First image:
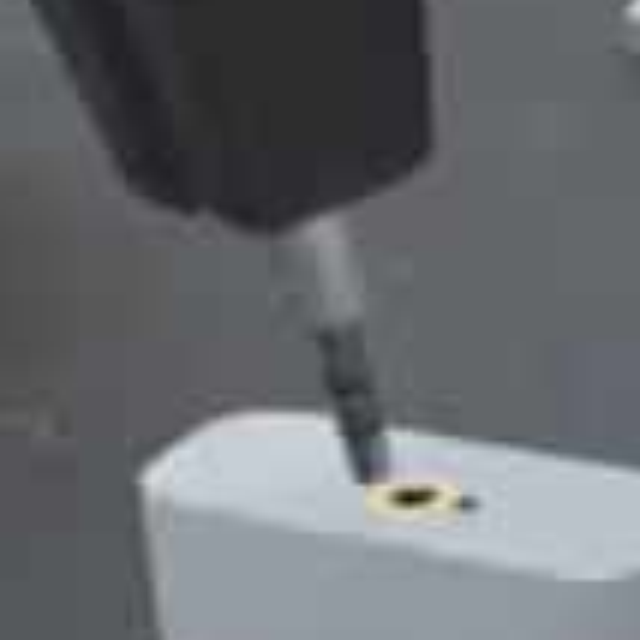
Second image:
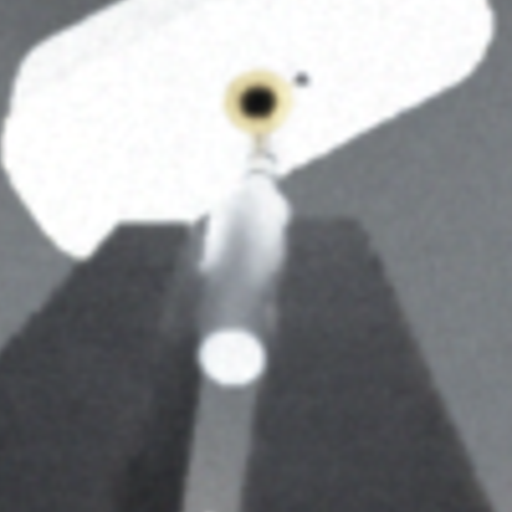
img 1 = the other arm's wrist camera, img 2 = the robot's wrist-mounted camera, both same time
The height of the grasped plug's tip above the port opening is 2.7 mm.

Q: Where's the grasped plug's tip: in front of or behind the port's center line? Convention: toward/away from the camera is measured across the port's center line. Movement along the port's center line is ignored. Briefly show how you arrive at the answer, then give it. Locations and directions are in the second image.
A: The second image: tip at (264, 146), port at (258, 102)
The first image: tip at (375, 479), port at (414, 497)
Let g be the gap along the axis, d the offset away from the second image's camera, and s the offset to the right in the second image
s ≈ -0.1 mm
In the second image it looks 4.2 mm out along the axis: 0.35 g + 0.94 d = 4.2
In the first image it looks 1.6 mm out along the axis: 0.91 g - 0.24 d - 0.34 s = 1.6
Solving: g = 2.6 mm, d = 3.5 mm
Final answer: Behind

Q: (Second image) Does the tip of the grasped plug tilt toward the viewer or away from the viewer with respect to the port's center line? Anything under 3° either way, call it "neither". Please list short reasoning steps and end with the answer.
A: If it were straight, the grasped plug would be seen about 22° from end-on
It's seen about 28° from end-on
Its back end leans 28 - 22 = 6° away from the viewer, so its tip points toward the viewer
Final answer: Toward

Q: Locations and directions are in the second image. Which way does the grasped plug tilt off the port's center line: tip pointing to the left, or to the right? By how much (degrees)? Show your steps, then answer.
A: Tip at (264, 146)
30 mm back along its center line: (237, 323)
If it were straight, that would be at (284, 284)
The difference has a component of 53.0 px to the left
At about 12.65 px/mm, that's 53.0 / 12.65 = 4.2 mm
Its back end leans asin(4.2 / 30) = 8° that way, so its tip points to the right
Final answer: 8° right
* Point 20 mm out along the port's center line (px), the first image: (390, 258)
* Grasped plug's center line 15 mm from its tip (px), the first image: (325, 301)
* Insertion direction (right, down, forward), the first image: [0.07, 0.90, 0.43]
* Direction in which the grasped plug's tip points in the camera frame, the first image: [0.24, 0.90, 0.38]
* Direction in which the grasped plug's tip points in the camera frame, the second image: [0.00, -0.40, 0.92]
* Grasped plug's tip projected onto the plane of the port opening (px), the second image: (262, 135)
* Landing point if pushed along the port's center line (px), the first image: (378, 511)
